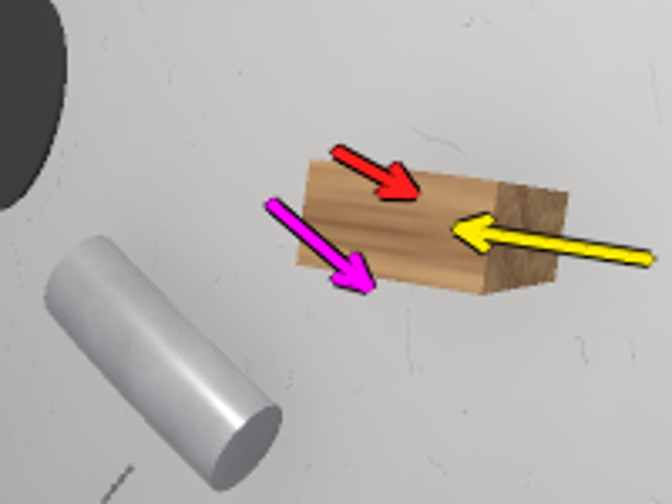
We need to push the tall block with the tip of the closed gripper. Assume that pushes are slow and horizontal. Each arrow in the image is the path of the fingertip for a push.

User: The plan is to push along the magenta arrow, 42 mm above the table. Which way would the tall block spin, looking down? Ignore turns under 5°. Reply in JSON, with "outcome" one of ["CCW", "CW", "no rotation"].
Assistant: {"outcome": "CCW"}
